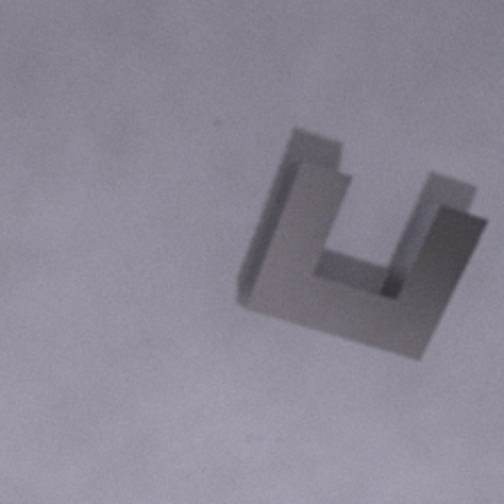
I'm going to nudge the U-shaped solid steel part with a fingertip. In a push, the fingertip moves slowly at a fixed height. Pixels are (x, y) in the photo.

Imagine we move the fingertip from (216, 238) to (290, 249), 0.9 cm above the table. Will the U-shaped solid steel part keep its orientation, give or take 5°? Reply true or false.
true
